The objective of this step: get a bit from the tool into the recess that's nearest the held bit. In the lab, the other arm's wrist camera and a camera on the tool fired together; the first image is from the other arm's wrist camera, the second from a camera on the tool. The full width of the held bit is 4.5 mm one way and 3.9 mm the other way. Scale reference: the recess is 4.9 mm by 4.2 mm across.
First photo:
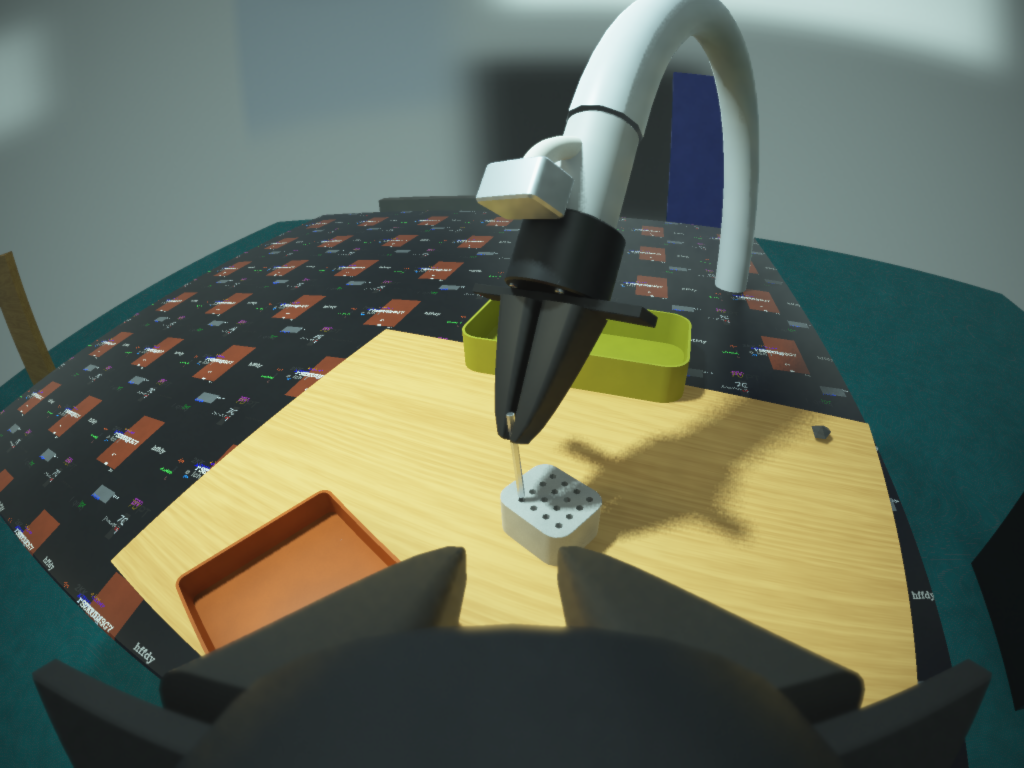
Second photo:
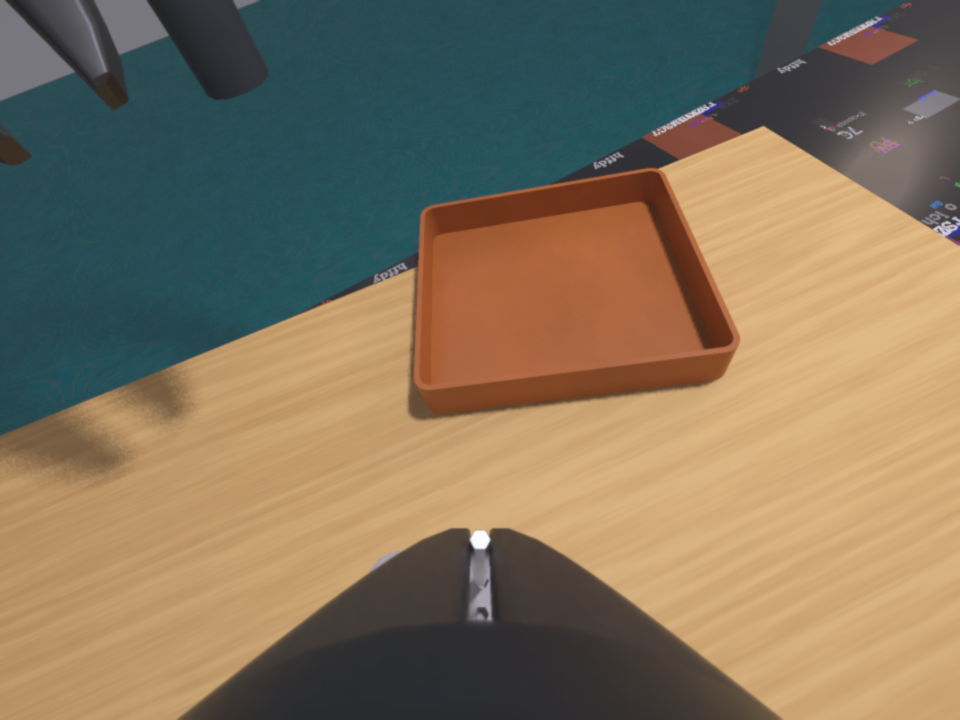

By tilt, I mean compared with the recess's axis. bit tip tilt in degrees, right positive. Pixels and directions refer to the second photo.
-9
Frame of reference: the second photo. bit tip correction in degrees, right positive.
9
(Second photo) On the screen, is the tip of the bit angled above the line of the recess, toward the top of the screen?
Yes
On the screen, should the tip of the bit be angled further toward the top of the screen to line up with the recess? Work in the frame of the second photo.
No
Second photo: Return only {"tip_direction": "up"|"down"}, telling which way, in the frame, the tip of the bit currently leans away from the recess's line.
{"tip_direction": "up"}
